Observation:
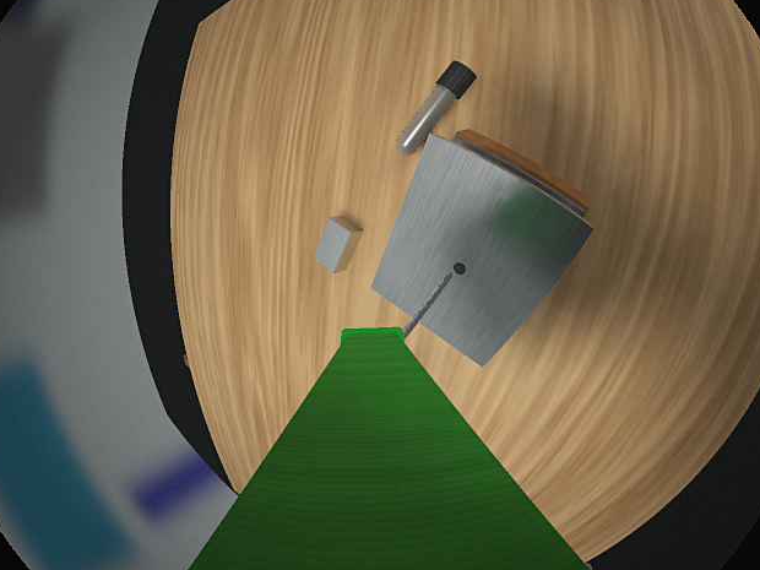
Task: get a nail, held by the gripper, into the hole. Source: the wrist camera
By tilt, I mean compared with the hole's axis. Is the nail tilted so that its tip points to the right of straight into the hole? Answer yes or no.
no
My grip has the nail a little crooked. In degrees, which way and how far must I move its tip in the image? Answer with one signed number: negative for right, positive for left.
-4°
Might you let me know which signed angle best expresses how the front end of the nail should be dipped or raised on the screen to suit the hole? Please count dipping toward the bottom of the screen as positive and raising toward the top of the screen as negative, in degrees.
-4°
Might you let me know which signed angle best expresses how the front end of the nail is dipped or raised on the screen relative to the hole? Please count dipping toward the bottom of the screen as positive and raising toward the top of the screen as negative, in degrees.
+4°
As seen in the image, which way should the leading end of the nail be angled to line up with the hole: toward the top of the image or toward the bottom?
top
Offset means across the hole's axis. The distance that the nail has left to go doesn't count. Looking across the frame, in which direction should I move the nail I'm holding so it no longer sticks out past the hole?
To the right.
